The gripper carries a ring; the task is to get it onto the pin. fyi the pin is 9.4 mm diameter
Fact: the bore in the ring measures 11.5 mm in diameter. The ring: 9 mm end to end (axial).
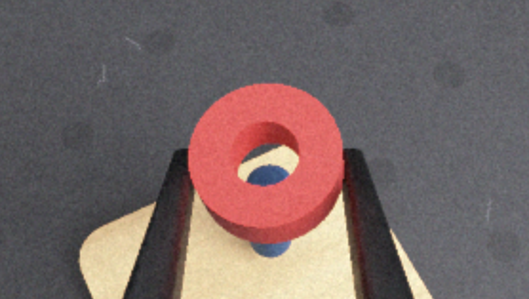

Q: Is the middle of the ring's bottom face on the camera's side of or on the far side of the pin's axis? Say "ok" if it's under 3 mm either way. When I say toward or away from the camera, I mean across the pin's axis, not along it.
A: camera's side

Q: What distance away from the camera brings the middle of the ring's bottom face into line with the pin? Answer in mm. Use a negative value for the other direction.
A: 6.2

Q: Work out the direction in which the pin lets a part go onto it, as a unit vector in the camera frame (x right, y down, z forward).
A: [0.01, 0.44, 0.90]

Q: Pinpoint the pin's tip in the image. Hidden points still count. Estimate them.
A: [269, 182]

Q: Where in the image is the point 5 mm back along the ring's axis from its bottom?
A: [267, 163]

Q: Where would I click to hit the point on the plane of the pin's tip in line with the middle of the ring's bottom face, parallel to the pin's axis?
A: [271, 211]

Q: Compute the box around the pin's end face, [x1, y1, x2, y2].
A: [253, 167, 285, 197]

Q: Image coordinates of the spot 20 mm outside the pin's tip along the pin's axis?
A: [268, 132]

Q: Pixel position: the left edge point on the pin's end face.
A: [253, 182]

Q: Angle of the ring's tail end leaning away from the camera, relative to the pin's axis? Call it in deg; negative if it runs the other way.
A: -5

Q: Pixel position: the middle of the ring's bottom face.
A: [270, 174]

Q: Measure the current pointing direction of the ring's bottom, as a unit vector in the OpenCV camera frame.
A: [0.11, 0.35, 0.93]

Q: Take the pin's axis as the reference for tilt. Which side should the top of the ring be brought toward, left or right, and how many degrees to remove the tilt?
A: Right, 6°

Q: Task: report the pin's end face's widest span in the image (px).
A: 33 px

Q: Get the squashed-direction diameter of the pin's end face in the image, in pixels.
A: 29 px
